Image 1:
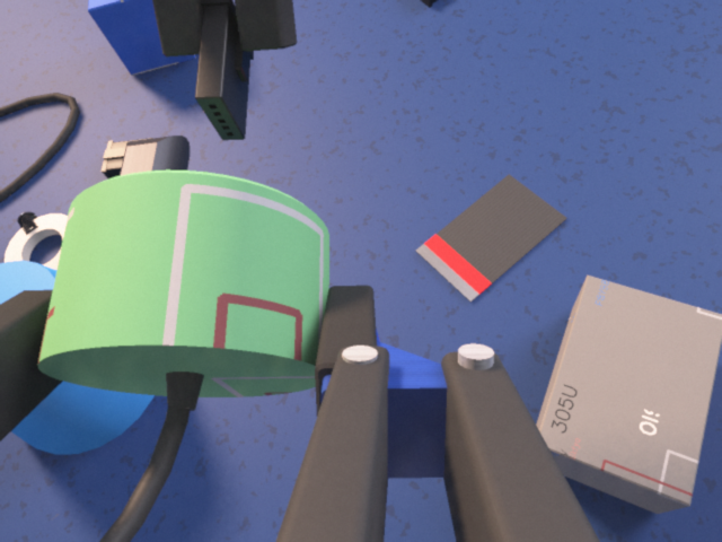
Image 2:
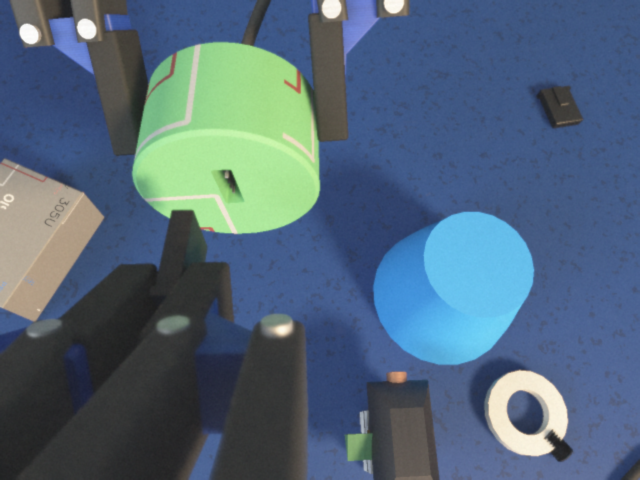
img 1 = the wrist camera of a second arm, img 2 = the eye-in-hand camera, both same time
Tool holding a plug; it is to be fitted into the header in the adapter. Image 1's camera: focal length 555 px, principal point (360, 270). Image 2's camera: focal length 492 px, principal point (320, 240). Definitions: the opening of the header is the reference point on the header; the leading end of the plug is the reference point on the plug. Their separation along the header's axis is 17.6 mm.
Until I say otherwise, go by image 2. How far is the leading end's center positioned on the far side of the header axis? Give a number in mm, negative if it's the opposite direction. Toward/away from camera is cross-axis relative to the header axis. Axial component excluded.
-7.8

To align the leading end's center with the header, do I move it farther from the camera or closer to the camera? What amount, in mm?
Farther, 7.8 mm

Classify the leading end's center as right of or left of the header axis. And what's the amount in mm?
Left, 8.1 mm

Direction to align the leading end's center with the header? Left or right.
Right

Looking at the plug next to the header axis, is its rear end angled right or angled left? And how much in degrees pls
Left, 3°

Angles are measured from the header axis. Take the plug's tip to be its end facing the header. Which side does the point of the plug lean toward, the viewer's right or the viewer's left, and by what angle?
The viewer's right, 3°

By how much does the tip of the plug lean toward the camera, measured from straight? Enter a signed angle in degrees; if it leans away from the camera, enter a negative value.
-5°

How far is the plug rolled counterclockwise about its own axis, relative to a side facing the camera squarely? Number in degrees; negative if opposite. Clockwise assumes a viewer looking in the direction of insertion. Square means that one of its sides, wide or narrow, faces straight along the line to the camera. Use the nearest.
19

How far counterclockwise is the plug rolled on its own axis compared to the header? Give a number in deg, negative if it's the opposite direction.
-4
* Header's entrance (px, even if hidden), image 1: (200, 227)
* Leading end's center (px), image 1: (221, 121)
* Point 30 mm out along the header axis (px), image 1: (213, 101)
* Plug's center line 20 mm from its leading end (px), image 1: (228, 31)
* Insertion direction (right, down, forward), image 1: [0.01, 0.93, -0.36]
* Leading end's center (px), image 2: (190, 228)
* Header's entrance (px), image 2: (228, 187)
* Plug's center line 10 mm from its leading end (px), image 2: (183, 266)
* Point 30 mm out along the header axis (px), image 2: (220, 293)
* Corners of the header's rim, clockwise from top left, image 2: (210, 170), (231, 169), (245, 202), (226, 203)
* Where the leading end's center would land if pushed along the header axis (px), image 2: (197, 166)
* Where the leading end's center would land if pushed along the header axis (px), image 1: (213, 203)

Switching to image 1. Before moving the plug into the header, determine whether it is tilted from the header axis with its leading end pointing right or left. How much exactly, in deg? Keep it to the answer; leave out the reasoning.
Right, 1°

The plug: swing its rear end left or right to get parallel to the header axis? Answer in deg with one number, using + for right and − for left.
1
